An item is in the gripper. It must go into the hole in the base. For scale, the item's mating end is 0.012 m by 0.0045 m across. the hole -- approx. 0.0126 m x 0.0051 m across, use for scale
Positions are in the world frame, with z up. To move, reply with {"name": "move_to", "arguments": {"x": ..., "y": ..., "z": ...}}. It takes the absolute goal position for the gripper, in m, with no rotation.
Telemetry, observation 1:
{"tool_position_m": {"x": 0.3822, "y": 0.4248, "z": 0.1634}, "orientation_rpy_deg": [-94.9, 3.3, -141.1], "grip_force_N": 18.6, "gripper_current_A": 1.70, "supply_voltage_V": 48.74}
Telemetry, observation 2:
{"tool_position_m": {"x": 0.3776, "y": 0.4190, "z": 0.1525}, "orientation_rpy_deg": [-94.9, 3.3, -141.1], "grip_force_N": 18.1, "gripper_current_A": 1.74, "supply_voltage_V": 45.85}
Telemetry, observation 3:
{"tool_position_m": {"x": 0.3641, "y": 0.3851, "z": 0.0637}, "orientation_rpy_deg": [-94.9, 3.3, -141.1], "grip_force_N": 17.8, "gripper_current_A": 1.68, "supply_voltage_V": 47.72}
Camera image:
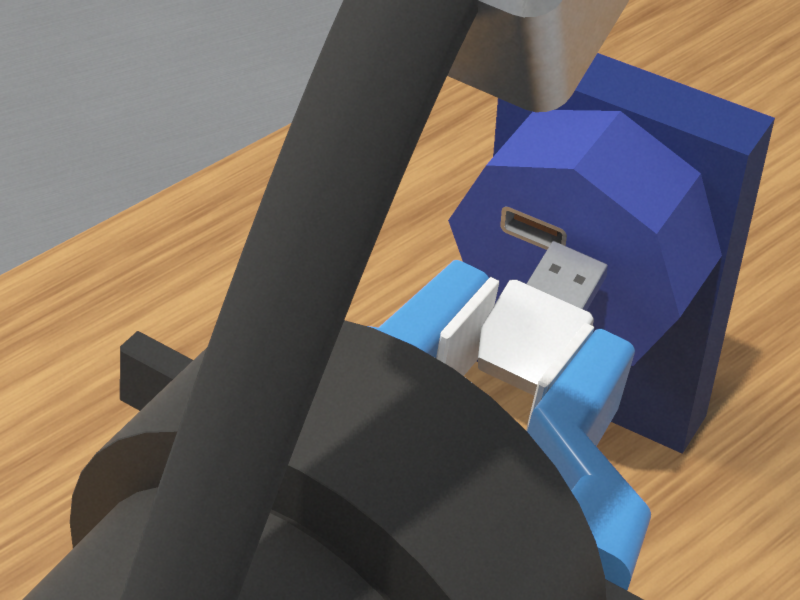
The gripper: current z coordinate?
0.0637

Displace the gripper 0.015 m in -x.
{"name": "move_to", "arguments": {"x": 0.3491, "y": 0.3851, "z": 0.0637}}

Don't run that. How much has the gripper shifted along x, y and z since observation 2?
{"x": -0.0135, "y": -0.0339, "z": -0.0888}
